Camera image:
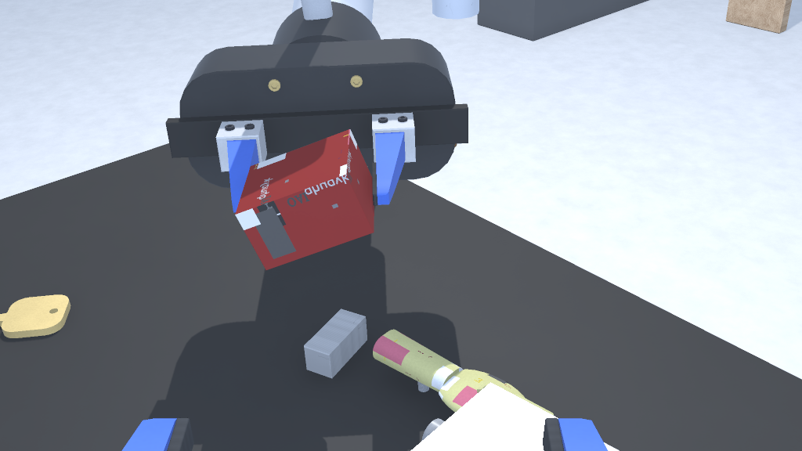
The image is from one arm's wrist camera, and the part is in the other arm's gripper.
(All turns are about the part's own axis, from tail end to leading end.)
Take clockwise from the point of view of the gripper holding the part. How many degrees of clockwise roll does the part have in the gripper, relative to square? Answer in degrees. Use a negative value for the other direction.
19
